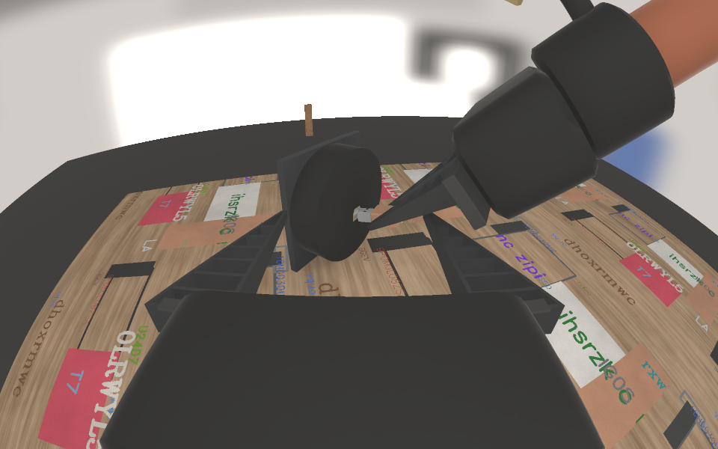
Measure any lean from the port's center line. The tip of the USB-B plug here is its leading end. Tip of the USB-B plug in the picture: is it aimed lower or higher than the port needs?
lower

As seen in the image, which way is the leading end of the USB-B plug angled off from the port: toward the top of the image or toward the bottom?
bottom
